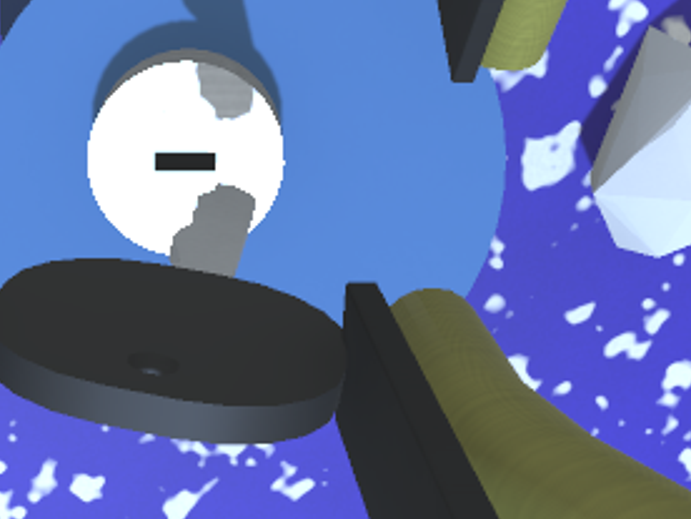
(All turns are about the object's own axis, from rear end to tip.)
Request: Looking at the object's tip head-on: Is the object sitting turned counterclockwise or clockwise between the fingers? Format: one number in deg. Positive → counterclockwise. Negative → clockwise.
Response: +8
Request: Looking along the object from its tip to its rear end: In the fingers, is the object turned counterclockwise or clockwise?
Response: counterclockwise
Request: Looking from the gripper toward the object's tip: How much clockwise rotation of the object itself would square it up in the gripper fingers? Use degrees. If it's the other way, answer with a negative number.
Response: -8
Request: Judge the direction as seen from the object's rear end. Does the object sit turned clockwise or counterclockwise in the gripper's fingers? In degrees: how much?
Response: clockwise, 8°
